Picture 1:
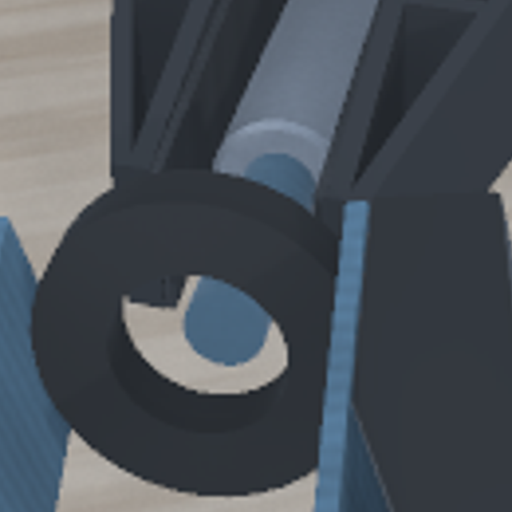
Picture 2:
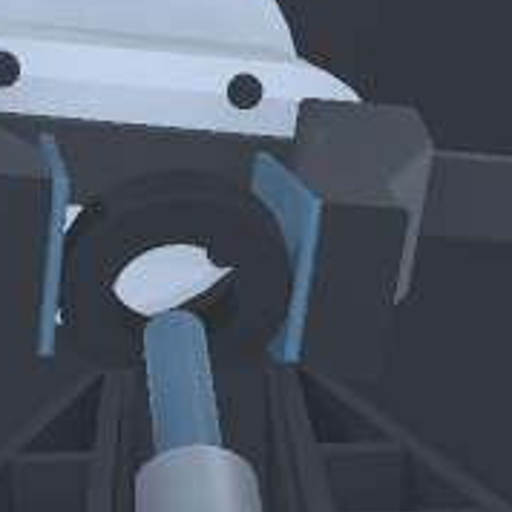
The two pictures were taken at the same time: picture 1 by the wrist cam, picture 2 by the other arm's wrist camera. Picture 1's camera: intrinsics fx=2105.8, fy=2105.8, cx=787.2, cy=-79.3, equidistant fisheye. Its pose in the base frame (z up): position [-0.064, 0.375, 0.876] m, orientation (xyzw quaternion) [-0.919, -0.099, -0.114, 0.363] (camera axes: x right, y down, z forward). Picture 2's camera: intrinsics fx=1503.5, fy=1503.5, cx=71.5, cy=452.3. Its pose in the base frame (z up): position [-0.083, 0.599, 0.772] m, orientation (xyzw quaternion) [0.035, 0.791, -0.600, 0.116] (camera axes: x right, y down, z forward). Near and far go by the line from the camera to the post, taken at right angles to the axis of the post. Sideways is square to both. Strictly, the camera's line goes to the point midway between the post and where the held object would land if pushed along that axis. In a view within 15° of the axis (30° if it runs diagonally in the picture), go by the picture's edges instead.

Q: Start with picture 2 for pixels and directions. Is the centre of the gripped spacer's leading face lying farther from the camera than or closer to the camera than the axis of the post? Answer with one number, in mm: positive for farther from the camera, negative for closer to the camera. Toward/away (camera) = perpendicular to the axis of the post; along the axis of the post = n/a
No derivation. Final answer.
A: -2.5
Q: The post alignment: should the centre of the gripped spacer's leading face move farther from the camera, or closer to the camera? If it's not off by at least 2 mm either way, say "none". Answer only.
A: farther
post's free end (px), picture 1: (224, 329)
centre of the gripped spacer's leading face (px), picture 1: (211, 317)
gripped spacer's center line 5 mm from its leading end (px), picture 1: (196, 355)
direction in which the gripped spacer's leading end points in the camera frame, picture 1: [-0.04, -0.35, 0.94]
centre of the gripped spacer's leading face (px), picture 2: (175, 297)
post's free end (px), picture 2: (174, 334)
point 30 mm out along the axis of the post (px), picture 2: (153, 174)
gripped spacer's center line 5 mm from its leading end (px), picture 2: (171, 269)
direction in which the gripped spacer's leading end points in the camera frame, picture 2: [0.03, 0.67, -0.74]
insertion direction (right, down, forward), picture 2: [0.03, 0.67, -0.74]
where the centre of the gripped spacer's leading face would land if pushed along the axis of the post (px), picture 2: (177, 313)
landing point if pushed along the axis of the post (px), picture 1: (218, 299)
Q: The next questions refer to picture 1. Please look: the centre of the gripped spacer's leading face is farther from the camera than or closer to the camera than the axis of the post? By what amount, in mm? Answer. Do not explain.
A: 2.3 mm closer
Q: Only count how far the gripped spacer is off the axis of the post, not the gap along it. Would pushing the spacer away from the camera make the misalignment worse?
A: No
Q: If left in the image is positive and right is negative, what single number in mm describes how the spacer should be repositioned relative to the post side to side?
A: -1.2 mm
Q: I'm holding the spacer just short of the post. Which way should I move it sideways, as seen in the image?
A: Right.
